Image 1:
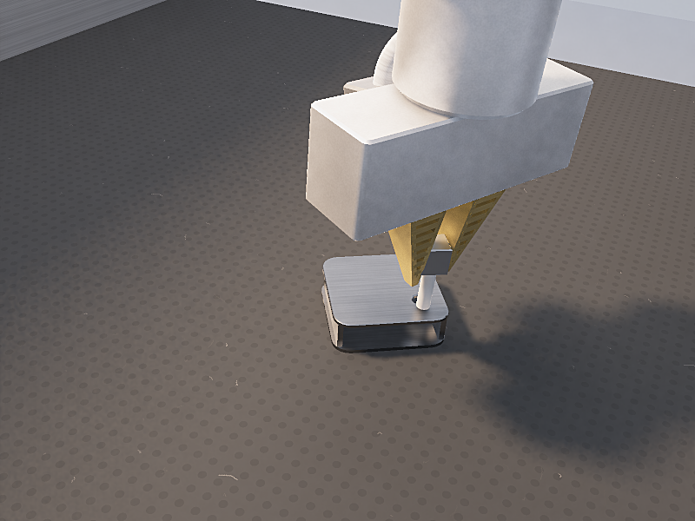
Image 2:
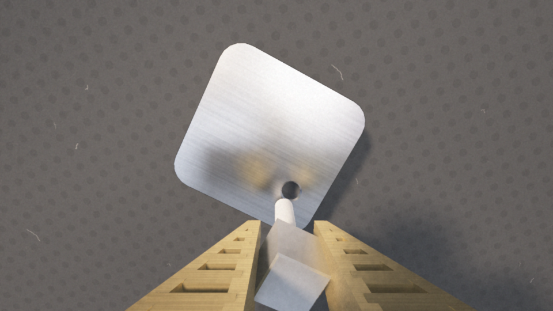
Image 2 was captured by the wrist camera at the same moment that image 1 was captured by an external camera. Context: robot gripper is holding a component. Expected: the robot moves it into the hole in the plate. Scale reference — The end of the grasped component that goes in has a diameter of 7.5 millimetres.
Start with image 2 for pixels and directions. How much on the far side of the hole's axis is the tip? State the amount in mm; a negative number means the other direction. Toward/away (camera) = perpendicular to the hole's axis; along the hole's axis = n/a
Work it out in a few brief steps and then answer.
Image 2: tip at x=283, y=206, hole at x=290, y=191
Image 1: tip at x=423, y=305, hole at x=419, y=299
Let g be the gap along the axis, d the offset away from image 2's camera, and s the offset to the right in image 2
s ≈ -3.9 mm
In image 2 it looks 5.9 mm out along the axis: 0.34 g + 0.94 d + 0.06 s = 5.9
In image 1 it looks -3.0 mm out along the axis: 0.79 g - 0.36 d + 0.49 s = -3.0
Solving: g = 1.4 mm, d = 6.0 mm
Final answer: 6.0
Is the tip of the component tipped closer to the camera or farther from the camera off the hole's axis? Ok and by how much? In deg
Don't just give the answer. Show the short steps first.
Tip at x=283, y=206
30 mm back along its center line: x=287, y=253
If it were straight, that would be at x=287, y=249
The difference has a component of 4.2 px farther from the camera
At about 3.12 px/mm, that's 4.2 / 3.12 = 1.3 mm
Its back end leans asin(1.3 / 30) = 2° that way, so its tip points closer to the camera
Final answer: closer, 2 deg
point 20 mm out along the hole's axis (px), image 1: x=423, y=270
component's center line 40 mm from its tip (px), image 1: x=434, y=246
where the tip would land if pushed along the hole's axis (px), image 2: x=283, y=205
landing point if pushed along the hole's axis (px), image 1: x=422, y=307
